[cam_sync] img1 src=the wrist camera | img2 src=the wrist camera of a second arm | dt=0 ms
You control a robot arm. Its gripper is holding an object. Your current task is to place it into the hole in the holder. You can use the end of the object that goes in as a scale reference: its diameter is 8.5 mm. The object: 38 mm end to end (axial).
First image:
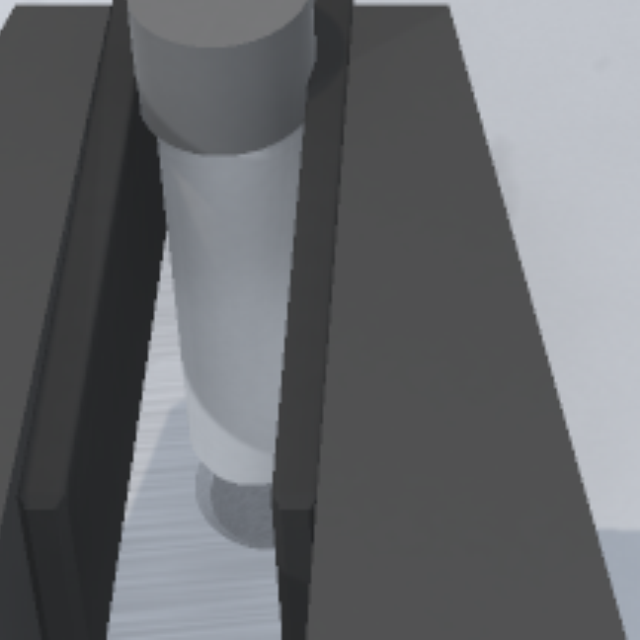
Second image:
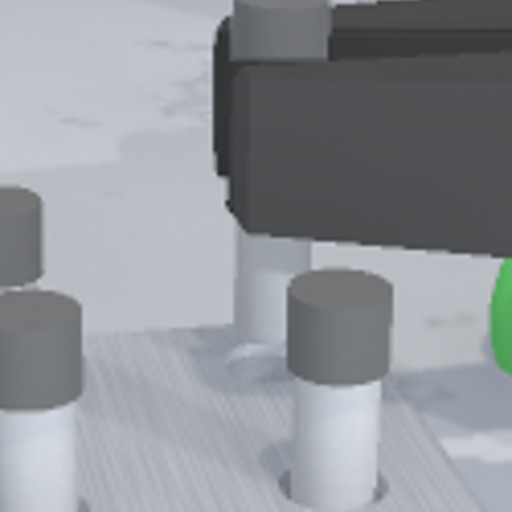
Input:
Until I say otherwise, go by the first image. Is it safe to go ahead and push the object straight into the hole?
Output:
Not yet. Shift the object 1.3 mm to the right. Then guide it straight in.
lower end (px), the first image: (256, 436)
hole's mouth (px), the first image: (279, 479)
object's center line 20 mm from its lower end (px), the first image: (238, 215)
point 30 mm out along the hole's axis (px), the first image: (255, 144)
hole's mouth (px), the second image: (266, 362)
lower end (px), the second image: (271, 329)
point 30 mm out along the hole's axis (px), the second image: (271, 109)
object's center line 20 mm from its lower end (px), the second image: (276, 160)
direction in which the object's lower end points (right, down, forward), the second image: [-0.03, 0.91, 0.41]
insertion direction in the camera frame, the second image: [-0.02, 0.91, 0.41]
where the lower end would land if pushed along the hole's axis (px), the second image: (270, 367)
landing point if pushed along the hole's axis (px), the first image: (260, 483)
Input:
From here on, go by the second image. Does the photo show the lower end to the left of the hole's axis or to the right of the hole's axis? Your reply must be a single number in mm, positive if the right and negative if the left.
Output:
0.5
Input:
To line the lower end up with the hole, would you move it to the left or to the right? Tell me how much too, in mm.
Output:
0.5 mm left
